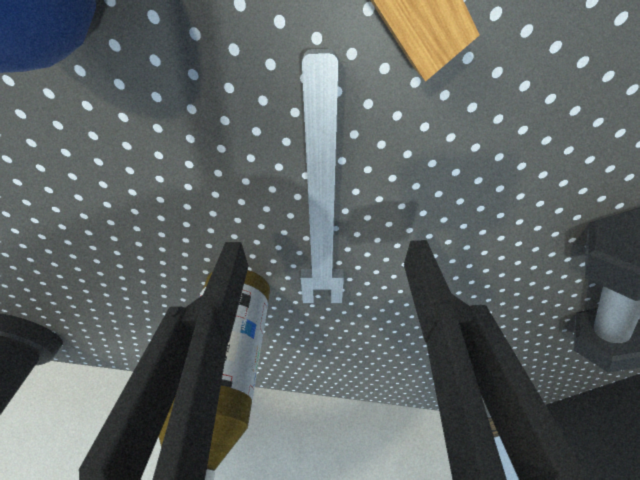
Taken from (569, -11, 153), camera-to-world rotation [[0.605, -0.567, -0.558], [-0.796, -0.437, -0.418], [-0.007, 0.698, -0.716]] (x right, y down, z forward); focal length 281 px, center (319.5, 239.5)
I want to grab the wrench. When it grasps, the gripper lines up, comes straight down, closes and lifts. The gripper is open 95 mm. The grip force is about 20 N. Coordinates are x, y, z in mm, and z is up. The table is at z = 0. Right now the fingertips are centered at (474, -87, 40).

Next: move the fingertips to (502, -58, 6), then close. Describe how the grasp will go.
It's held firmly, and lifts cleanly.
